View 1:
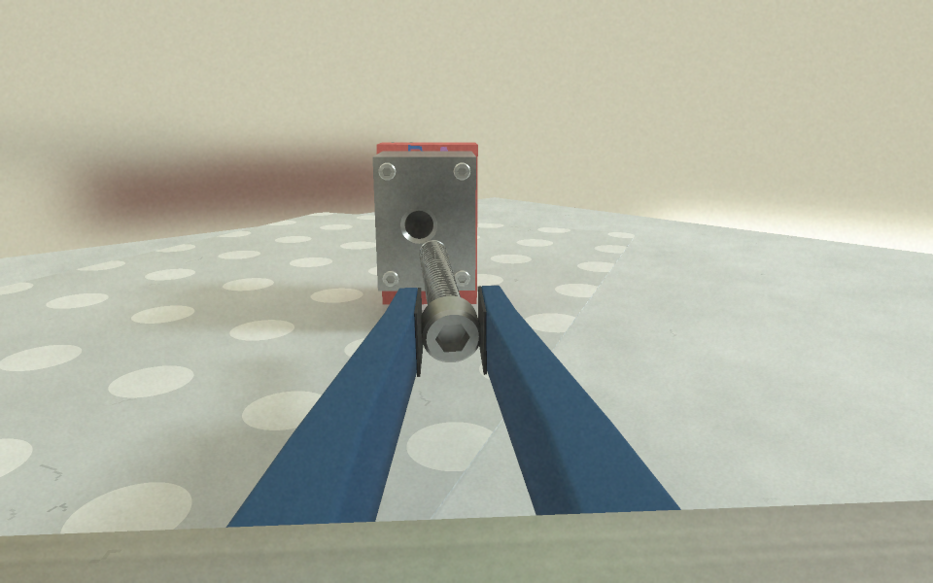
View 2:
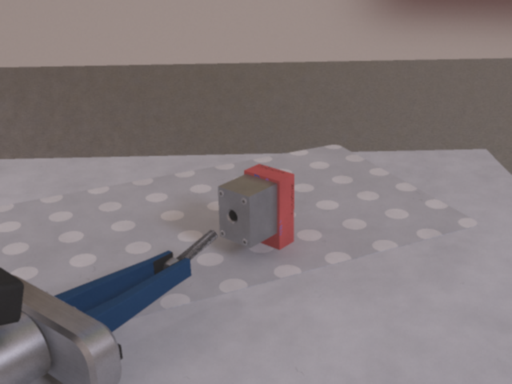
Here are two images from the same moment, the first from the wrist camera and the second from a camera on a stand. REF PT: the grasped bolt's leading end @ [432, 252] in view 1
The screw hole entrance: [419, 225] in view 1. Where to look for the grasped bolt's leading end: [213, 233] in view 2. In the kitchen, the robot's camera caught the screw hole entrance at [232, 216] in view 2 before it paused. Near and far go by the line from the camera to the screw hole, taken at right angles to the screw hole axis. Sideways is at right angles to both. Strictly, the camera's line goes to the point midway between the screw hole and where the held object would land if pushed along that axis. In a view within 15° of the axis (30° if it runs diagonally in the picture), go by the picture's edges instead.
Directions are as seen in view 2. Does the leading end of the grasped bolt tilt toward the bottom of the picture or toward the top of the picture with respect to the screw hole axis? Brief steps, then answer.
Leading end at [213, 233]
30 mm back along its center line: [193, 250]
If it were straight, that would be at [190, 245]
The difference has a component of 5.6 px toward the bottom of the picture
At about 1.12 px/mm, that's 5.6 / 1.12 = 5.0 mm
Its tail end leans asin(5.0 / 30) = 10° that way, so its leading end points toward the top of the picture
=> Up
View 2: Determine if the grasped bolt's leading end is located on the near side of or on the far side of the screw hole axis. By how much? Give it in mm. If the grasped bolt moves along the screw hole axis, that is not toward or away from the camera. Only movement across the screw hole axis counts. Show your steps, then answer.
Leading end at [213, 233], screw hole at [232, 216]
Gap along the axis ≈ 31.6 mm
Pushed straight in, it lands at [236, 222]
Its miss has a component of 1.7 px to the near side
Scale that way ≈ 0.69 px/mm
Offset = 1.7 / 0.69 = 2.5 mm
=> Near side, 2.5 mm
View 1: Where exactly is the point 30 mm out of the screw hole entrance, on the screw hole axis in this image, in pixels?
[415, 240]
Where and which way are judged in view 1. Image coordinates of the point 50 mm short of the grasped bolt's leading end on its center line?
[447, 315]
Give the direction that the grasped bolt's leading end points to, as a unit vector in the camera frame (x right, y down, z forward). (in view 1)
[-0.13, -0.40, 0.91]
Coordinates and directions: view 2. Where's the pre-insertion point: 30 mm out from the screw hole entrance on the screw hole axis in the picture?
[210, 227]
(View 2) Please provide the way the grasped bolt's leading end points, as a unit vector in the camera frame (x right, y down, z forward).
[0.56, -0.47, 0.69]
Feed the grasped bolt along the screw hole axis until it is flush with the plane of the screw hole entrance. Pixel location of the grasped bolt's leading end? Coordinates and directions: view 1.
[434, 235]
